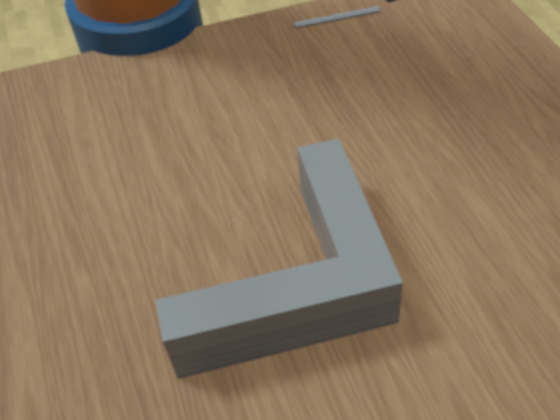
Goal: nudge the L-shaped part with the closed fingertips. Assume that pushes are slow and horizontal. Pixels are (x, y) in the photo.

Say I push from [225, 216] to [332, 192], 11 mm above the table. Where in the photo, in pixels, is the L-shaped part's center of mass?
[308, 268]

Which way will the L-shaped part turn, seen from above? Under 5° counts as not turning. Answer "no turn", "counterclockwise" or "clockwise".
clockwise
